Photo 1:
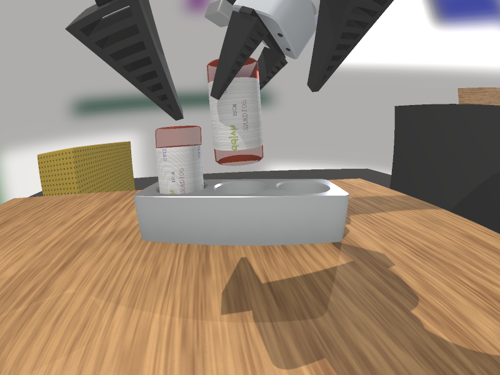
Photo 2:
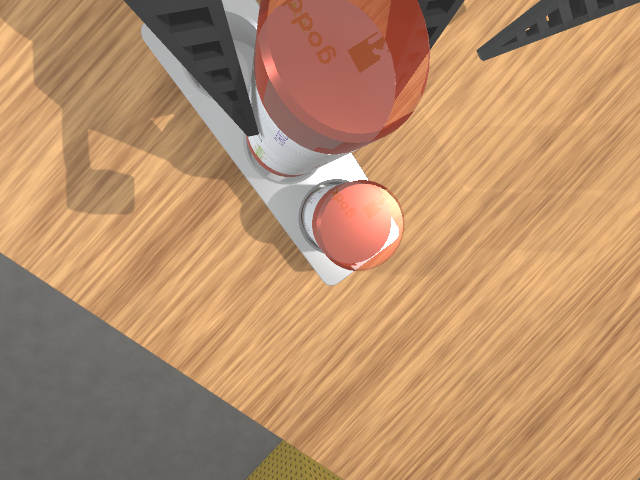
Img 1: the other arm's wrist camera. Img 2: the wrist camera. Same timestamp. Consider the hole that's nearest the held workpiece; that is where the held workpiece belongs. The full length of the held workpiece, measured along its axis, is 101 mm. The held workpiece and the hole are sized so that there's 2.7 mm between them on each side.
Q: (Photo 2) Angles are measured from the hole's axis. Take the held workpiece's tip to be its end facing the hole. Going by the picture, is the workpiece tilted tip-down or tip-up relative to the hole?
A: tip-down

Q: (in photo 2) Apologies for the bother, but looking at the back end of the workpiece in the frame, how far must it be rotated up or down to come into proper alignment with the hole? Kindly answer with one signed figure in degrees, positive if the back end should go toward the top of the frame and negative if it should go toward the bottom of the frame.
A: -2°

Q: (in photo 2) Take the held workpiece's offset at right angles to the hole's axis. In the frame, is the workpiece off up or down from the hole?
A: down

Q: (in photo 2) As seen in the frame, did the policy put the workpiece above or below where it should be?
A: Below

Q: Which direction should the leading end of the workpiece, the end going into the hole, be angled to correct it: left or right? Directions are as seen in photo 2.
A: right

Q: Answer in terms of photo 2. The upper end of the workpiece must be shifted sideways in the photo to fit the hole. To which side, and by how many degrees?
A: Left, 8°
